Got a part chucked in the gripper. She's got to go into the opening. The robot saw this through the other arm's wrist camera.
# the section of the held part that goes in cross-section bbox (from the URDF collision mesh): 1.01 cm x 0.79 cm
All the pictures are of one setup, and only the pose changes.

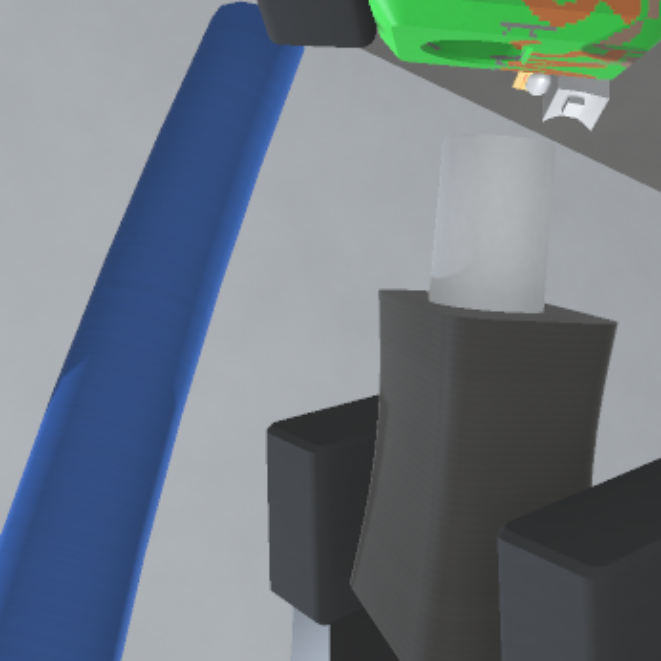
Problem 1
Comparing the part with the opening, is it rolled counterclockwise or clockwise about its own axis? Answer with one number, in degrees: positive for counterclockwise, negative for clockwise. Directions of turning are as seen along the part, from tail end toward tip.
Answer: -20.3
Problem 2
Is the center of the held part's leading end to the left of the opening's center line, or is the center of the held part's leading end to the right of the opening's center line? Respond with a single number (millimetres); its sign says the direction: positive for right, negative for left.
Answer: +2.1
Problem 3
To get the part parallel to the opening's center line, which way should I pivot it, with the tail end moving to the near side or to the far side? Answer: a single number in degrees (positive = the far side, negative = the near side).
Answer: 0.0
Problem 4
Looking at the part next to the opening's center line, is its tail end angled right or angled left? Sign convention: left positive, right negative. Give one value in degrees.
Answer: 0.0
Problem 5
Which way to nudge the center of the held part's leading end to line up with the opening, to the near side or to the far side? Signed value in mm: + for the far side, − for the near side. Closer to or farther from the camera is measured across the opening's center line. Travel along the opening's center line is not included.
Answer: +3.5
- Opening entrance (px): [486, 53]
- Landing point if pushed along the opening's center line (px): [510, 48]

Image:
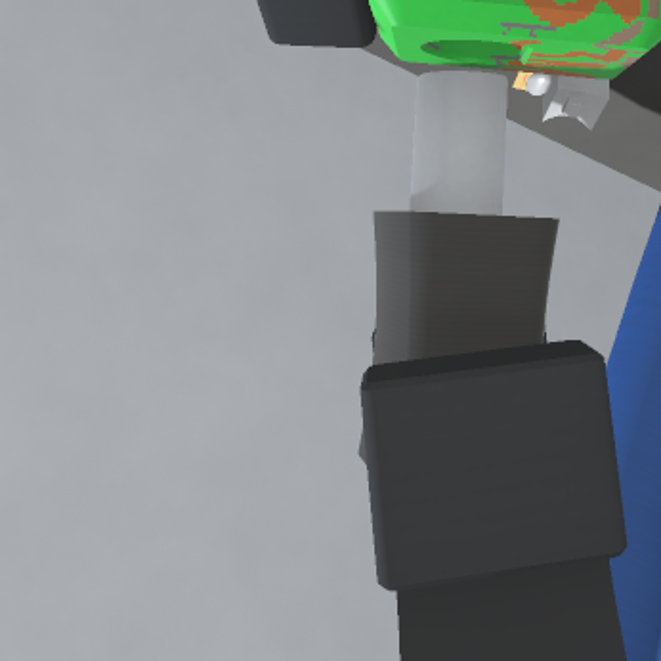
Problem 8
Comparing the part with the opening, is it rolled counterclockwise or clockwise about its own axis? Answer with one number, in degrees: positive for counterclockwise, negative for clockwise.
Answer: -15.6
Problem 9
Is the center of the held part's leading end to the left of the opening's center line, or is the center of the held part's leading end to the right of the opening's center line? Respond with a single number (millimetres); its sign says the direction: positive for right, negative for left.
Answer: -1.6
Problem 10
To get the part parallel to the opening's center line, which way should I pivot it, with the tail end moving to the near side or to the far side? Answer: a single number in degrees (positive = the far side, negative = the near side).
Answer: +0.2
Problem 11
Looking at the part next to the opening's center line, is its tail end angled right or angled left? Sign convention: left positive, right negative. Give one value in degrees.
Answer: -2.2
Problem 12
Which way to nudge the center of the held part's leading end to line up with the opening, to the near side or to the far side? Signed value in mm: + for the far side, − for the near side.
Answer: -11.0
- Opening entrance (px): [486, 53]
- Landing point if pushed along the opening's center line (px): [468, 71]

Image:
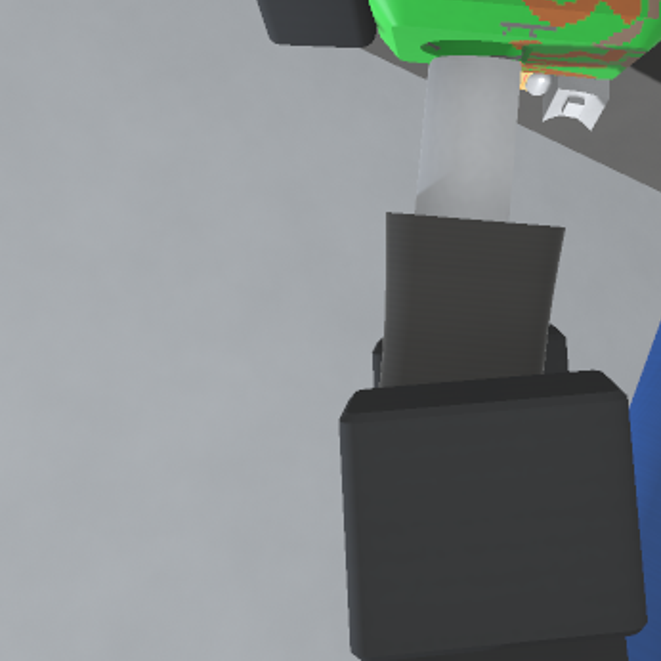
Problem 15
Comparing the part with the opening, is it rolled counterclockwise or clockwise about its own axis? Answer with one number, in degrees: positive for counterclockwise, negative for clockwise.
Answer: 0.0
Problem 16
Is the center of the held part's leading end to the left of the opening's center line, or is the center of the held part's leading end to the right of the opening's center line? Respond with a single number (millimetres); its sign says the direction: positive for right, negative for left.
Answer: 0.0
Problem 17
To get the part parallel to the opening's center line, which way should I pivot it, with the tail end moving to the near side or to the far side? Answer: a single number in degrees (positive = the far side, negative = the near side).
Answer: 0.0
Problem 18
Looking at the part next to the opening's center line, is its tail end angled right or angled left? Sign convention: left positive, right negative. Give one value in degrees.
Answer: 0.0
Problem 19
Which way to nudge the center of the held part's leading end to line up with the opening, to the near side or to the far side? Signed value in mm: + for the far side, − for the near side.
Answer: 0.0
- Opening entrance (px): [486, 53]
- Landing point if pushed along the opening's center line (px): [486, 53]

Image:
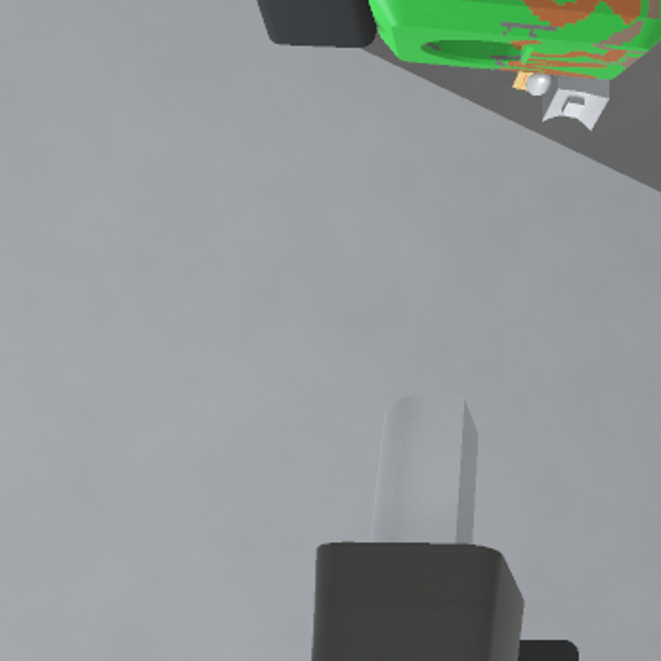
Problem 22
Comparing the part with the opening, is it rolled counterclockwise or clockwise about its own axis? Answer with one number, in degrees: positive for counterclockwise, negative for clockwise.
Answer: +12.9
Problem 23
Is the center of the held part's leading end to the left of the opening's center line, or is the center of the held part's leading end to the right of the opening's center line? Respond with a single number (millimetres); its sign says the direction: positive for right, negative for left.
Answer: -1.3
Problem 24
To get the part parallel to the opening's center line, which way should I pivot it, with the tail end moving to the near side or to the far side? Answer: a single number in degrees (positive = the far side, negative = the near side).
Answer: +31.9
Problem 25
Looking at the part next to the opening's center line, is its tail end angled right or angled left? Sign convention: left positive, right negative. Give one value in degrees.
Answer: -0.7
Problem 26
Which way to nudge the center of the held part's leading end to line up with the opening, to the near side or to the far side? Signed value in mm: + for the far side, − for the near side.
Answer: -6.1
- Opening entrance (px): [486, 53]
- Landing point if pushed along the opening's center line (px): [471, 63]

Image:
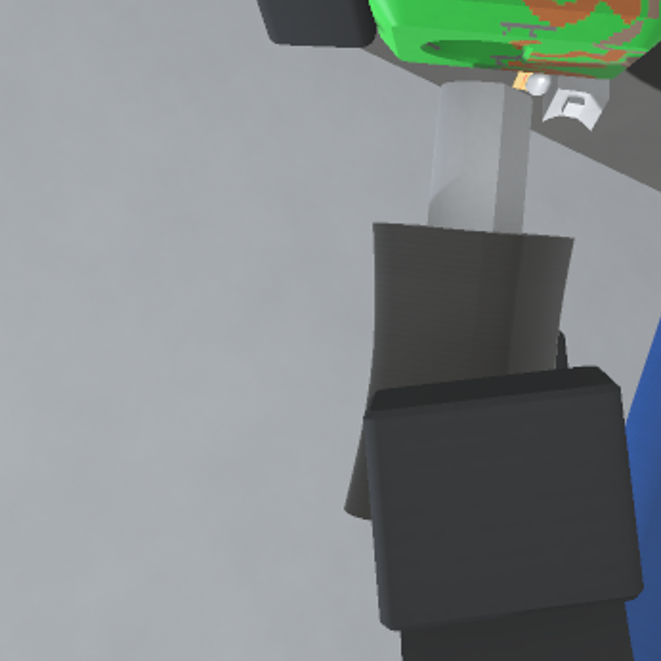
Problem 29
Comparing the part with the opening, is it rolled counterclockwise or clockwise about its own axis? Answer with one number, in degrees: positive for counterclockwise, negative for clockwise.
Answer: +23.7
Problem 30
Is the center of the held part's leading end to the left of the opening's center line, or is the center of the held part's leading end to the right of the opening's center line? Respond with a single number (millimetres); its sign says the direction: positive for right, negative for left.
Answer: +0.7
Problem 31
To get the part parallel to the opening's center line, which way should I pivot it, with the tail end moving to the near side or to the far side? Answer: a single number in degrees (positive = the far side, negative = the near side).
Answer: 0.0
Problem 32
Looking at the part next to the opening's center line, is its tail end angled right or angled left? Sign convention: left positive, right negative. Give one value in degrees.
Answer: 0.0
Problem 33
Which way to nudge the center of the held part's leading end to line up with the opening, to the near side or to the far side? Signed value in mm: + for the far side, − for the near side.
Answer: -7.8
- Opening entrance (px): [486, 53]
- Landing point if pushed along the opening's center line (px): [493, 68]

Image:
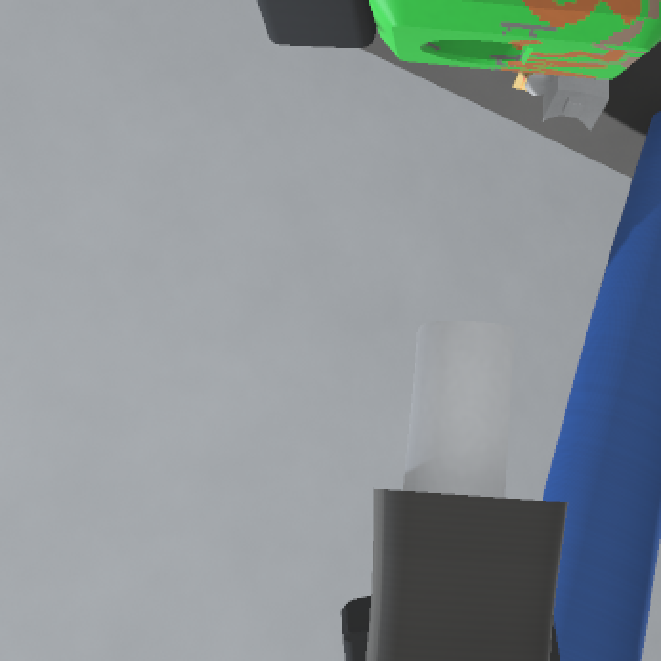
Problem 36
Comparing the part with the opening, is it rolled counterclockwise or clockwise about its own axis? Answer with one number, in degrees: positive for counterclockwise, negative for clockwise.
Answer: -4.9
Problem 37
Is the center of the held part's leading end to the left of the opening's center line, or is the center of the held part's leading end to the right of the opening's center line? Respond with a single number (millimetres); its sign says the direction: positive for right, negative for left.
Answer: +1.0
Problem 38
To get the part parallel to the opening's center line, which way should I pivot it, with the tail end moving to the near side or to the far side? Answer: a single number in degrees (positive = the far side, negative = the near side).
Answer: +15.5
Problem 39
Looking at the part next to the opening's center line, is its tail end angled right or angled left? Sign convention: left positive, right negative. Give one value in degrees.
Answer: -0.7
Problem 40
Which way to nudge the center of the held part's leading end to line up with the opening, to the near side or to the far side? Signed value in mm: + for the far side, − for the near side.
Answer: -3.9
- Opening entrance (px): [486, 53]
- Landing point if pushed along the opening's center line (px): [497, 61]
